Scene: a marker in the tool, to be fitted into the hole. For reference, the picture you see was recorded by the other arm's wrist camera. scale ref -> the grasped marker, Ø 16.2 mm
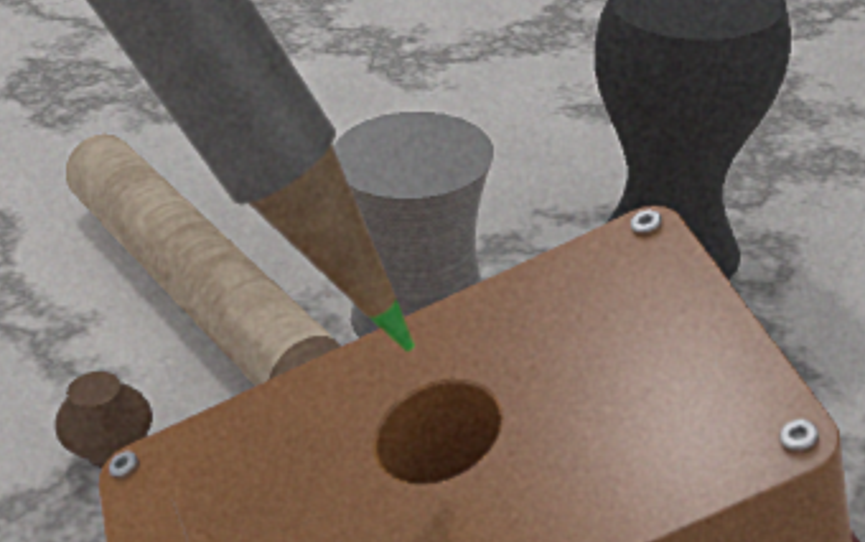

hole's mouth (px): (436, 430)
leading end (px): (410, 348)
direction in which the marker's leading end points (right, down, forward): [0.50, 0.67, 0.55]
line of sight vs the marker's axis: 64°
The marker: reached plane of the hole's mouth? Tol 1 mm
no
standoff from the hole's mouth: 18.0 mm
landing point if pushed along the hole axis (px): (448, 428)
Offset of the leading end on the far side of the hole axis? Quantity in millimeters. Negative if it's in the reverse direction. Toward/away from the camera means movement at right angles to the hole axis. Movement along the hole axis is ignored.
-0.7
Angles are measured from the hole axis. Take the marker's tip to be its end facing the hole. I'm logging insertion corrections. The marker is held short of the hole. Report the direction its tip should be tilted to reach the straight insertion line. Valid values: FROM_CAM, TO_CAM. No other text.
FROM_CAM
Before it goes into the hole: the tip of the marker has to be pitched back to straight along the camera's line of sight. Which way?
Away from the lens
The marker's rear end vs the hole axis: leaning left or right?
left
